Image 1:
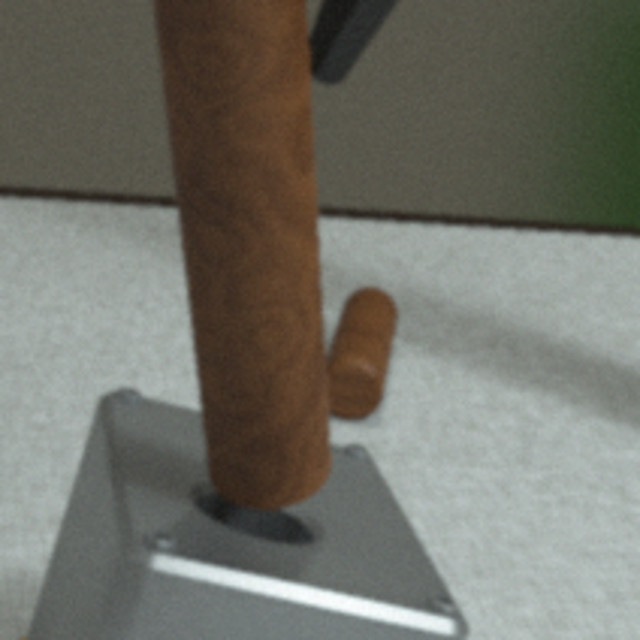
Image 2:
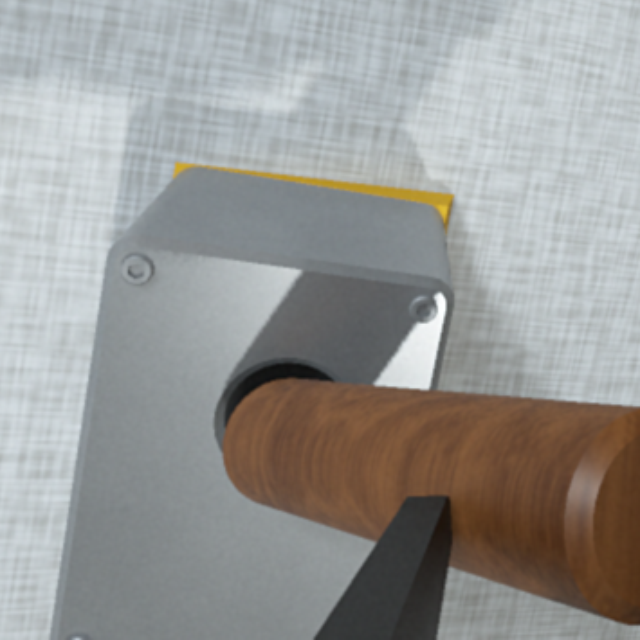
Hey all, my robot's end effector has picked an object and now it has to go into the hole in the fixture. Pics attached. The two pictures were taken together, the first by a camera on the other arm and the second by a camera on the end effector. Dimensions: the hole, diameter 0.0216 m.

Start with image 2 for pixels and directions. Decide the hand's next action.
Tilt the object's tail end 21.8° to the left and 25.4° further from the camera, pivoting on its tip. Then slide it straight in.

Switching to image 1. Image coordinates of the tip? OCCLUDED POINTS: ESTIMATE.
(270, 473)

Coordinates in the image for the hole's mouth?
(257, 512)

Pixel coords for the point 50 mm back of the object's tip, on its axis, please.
(250, 240)

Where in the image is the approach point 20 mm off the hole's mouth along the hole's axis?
(291, 406)

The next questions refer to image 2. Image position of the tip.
(281, 440)

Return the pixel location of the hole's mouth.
(286, 421)

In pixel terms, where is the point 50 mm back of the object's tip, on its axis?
(418, 468)

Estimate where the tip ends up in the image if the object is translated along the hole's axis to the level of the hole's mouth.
(286, 421)

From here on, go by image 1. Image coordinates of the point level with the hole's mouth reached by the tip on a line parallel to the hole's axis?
(257, 512)

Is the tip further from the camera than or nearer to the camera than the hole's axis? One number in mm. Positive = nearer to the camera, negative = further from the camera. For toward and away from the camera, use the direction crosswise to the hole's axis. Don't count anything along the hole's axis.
0.0

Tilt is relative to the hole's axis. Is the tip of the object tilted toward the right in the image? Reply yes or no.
yes
